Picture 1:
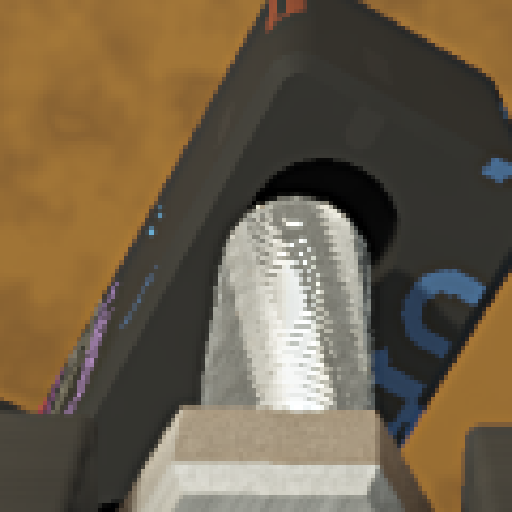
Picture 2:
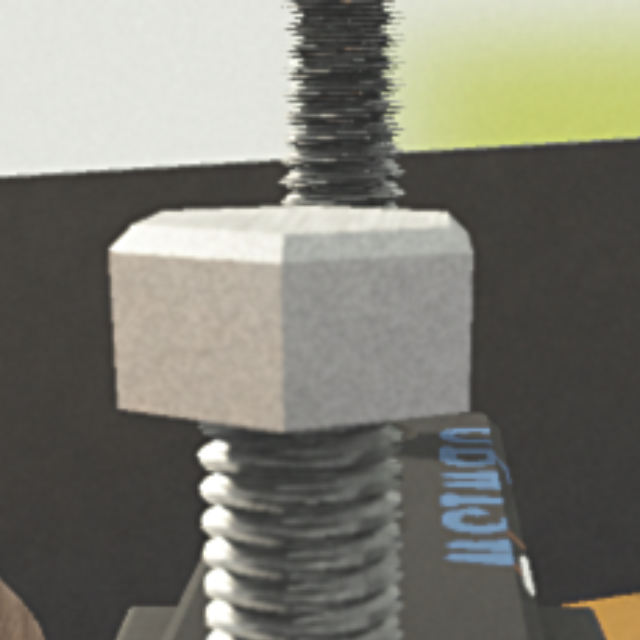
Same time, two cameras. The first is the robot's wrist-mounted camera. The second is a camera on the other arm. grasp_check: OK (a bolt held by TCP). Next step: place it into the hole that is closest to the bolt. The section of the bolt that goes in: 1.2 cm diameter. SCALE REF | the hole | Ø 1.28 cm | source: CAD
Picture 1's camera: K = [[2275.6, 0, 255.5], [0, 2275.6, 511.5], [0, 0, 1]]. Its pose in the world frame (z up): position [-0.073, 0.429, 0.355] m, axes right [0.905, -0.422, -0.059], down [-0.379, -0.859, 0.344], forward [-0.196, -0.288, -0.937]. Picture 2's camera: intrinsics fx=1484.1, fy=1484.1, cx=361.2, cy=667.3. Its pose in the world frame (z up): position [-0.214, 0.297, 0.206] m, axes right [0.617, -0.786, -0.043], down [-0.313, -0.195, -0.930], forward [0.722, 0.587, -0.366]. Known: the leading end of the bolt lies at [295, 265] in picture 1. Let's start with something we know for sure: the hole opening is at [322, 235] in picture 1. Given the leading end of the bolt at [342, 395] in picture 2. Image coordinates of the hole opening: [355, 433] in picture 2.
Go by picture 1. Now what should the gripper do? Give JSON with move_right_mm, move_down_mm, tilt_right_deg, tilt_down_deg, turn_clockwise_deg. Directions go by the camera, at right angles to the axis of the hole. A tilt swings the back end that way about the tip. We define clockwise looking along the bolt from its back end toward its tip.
{"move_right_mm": 2.1, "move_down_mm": -1.4, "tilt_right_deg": 1, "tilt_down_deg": -2, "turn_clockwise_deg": 0}
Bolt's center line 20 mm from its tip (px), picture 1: [290, 348]
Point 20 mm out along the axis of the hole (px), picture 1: [324, 302]
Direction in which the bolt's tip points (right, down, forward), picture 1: [0.03, -0.40, 0.92]
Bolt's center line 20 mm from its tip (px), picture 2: [342, 188]
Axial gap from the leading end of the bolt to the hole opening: 4.3 mm
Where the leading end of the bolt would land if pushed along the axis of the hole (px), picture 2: [342, 437]
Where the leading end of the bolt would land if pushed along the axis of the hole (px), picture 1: [295, 252]

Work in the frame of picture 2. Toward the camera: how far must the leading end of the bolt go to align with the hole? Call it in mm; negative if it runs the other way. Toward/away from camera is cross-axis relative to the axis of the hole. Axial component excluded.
-2.2
